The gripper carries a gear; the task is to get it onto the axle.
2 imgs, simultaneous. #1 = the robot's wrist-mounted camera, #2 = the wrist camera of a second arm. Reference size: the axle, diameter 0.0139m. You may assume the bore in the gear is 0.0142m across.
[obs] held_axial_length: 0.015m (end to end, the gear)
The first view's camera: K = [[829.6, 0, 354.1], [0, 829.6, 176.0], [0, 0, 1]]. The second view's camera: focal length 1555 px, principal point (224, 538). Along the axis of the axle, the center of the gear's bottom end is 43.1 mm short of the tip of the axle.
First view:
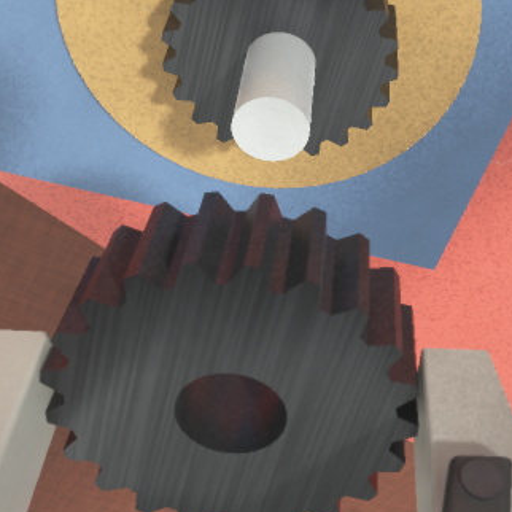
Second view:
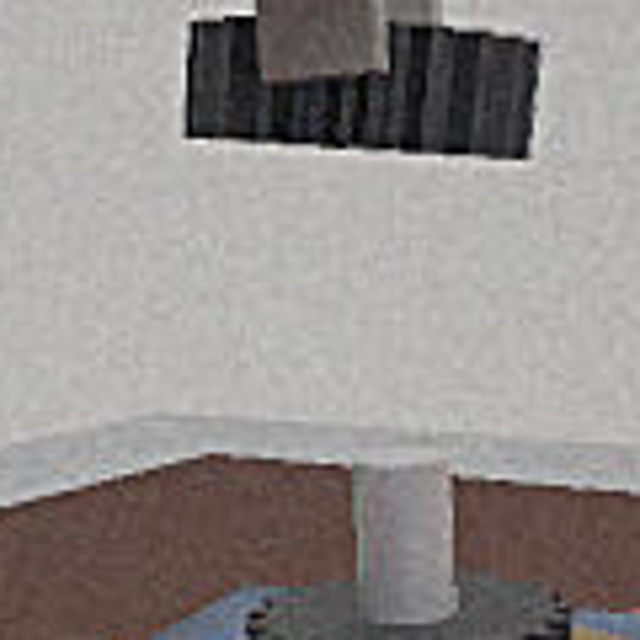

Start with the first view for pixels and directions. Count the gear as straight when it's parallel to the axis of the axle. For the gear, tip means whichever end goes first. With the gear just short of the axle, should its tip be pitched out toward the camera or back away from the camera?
Out toward the camera
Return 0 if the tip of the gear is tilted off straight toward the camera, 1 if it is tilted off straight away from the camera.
1
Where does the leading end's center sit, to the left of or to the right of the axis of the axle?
Right
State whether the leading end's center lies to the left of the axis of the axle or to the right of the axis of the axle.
Right
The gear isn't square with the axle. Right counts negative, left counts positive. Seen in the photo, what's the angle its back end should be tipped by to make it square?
-2°
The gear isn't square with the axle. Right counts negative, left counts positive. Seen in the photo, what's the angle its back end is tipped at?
2°
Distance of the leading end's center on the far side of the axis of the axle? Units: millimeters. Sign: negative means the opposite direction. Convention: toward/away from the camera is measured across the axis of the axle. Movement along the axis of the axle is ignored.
4.5
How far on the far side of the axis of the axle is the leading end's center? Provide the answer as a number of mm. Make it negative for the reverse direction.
4.5
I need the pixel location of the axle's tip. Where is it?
(270, 130)
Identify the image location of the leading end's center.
(246, 333)
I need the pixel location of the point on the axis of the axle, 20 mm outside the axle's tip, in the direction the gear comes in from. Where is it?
(259, 202)
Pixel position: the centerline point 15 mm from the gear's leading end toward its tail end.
(230, 414)
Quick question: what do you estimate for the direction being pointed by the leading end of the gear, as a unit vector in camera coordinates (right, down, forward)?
[0.02, -0.52, 0.86]
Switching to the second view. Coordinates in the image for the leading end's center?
(355, 149)
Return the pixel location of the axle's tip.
(401, 456)
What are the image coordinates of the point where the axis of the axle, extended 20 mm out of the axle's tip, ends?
(395, 316)
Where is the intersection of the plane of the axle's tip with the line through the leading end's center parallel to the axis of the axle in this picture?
(368, 457)
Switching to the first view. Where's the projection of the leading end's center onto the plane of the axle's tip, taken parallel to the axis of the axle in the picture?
(272, 150)
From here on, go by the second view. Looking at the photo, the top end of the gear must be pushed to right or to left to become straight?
left
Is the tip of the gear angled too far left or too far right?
Too far left
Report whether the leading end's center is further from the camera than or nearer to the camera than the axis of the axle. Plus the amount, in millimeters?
Further, 0.3 mm
